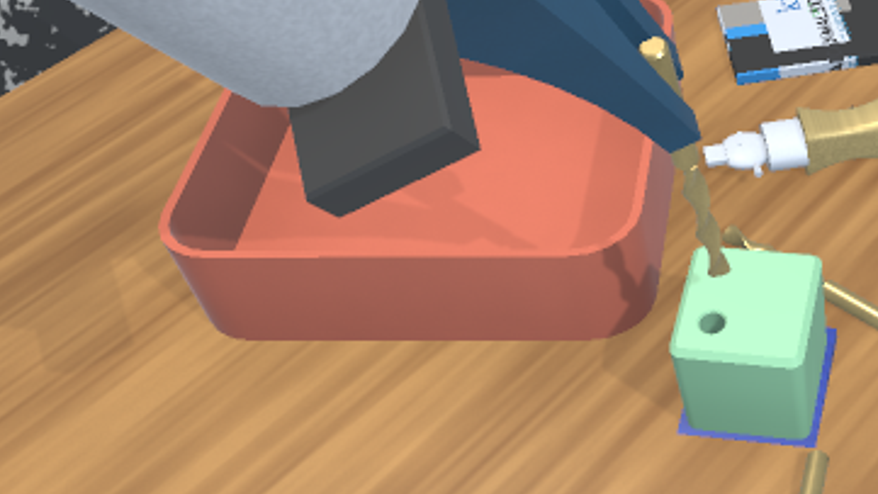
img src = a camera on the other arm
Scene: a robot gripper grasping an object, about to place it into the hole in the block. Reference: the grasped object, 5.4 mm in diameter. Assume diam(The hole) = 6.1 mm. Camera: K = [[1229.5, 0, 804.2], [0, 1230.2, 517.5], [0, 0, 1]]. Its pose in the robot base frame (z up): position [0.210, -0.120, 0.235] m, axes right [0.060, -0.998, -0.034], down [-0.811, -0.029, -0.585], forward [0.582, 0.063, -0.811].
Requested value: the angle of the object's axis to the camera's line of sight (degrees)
38

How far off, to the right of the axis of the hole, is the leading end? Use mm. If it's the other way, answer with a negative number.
+3.7

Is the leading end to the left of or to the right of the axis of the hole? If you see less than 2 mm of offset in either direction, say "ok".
Right

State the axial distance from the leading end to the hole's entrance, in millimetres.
11.9

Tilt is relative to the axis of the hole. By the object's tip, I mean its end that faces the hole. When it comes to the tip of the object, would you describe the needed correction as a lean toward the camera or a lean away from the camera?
Toward

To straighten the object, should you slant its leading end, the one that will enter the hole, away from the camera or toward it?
toward

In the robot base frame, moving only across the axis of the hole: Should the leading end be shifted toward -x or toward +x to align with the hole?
-x

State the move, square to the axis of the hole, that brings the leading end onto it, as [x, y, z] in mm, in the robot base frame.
[-4.8, 2.6, -0.7]

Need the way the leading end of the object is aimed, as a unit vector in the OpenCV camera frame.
[0.12, 0.43, 0.90]

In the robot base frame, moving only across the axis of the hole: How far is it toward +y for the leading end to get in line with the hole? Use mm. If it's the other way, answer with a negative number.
+2.6

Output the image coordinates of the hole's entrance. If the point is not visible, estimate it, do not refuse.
[712, 321]

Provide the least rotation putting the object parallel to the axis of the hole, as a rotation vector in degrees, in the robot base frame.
[3, 3, 0]

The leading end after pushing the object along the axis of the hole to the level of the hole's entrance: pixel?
[725, 305]

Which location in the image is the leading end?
[719, 271]

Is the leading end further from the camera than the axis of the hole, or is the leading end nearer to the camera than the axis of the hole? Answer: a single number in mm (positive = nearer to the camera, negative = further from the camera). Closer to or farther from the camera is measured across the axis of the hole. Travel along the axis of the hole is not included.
-4.1

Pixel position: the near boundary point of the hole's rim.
[713, 332]

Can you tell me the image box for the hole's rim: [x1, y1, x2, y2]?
[699, 311, 725, 332]

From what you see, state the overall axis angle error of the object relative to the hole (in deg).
5
